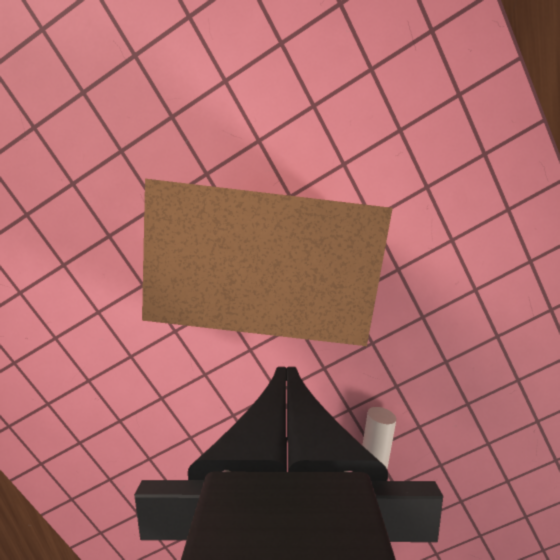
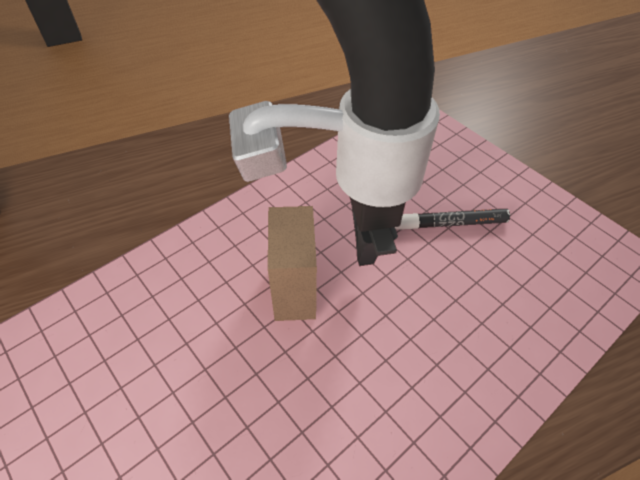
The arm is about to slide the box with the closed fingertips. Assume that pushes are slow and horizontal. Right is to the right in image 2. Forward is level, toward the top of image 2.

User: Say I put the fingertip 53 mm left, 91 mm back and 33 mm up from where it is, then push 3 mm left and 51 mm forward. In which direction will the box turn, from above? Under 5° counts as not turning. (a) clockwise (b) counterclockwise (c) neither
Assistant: b
